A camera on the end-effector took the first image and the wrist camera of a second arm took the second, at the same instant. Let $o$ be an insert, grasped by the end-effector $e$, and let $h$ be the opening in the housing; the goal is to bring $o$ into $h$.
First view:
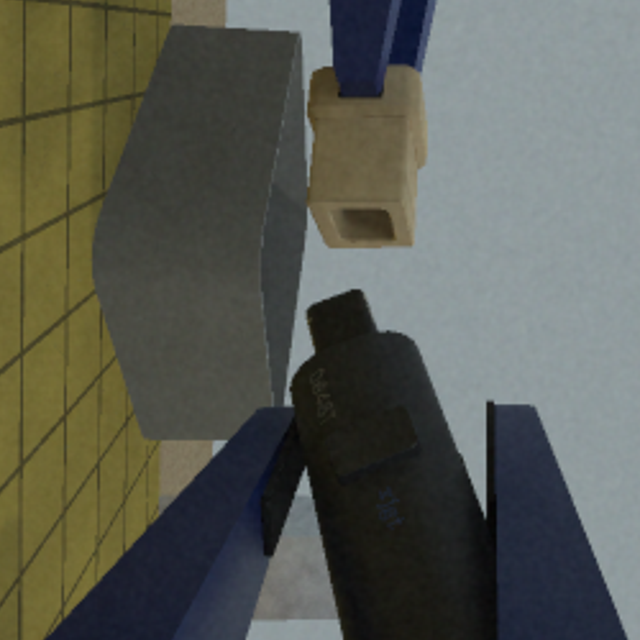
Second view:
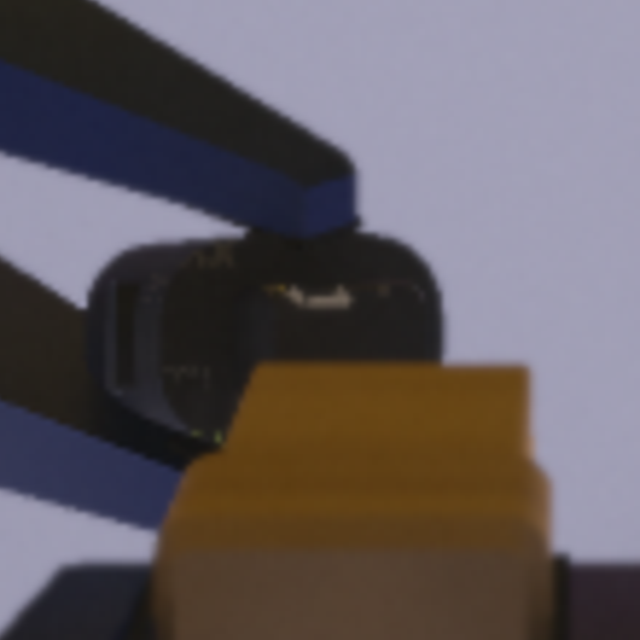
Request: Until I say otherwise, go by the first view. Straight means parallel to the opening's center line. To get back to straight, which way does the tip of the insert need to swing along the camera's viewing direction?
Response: Toward the camera
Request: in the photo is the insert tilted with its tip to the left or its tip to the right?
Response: left
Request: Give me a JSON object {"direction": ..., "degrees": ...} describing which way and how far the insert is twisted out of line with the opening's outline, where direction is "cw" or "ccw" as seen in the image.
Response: {"direction": "ccw", "degrees": 3}
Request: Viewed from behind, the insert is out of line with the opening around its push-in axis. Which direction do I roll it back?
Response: Clockwise
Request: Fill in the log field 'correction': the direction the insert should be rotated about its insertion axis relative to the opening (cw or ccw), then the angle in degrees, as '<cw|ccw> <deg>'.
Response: cw 3
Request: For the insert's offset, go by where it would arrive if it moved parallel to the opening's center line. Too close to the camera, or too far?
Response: Too close.
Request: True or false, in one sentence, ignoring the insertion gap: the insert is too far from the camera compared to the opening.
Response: False, it is not too far from the camera.
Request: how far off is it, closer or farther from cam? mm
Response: closer, 5 mm
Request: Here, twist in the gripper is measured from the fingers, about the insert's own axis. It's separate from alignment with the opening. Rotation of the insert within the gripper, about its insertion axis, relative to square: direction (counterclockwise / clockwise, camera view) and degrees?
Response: counterclockwise, 8°
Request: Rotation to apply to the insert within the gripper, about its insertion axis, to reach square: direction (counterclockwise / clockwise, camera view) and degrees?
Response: clockwise, 8°
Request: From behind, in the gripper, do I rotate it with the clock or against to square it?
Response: with
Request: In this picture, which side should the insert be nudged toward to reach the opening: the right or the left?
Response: It should be nudged toward the right.
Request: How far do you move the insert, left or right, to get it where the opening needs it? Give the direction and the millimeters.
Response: 2 mm right
